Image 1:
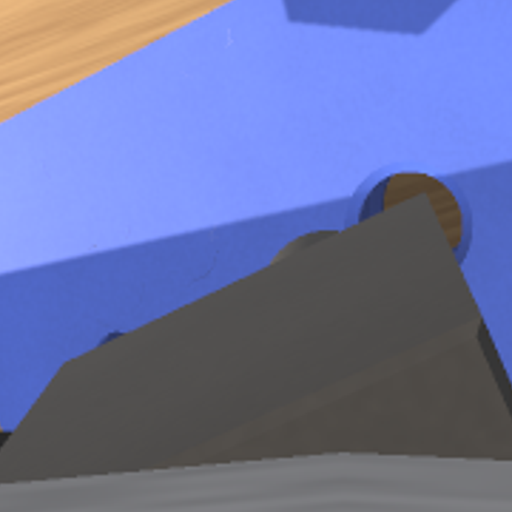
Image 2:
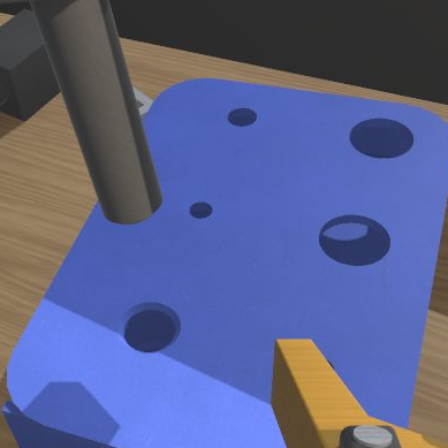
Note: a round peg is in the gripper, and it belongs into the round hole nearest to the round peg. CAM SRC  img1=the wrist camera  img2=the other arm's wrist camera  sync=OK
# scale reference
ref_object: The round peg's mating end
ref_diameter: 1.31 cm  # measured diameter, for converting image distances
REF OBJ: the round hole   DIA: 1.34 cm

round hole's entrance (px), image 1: (408,227)
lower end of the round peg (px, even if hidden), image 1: (327,294)
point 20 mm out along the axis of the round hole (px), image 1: (380,254)
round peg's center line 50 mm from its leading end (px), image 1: (324,446)
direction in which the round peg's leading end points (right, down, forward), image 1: [0.03, -0.36, 0.93]
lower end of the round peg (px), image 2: (134,209)
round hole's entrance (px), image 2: (148,327)
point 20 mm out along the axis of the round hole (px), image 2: (141,277)
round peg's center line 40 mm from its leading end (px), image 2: (79,31)
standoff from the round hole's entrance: 43.5 mm
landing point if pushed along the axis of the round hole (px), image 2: (152,330)
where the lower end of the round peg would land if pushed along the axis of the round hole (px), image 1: (398,227)
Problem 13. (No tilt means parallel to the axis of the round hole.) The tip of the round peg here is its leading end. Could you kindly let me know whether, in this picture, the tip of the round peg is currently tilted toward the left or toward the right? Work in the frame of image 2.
The tip is tilted toward the right.
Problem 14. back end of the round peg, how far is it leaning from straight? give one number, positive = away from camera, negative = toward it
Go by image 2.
+9°
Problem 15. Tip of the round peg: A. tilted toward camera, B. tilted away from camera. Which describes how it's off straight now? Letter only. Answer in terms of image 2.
A
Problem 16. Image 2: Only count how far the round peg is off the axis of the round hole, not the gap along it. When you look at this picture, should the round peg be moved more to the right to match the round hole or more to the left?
left
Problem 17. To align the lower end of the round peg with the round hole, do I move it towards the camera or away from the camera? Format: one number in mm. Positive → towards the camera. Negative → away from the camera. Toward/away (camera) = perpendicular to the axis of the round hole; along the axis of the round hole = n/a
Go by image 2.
-1.0
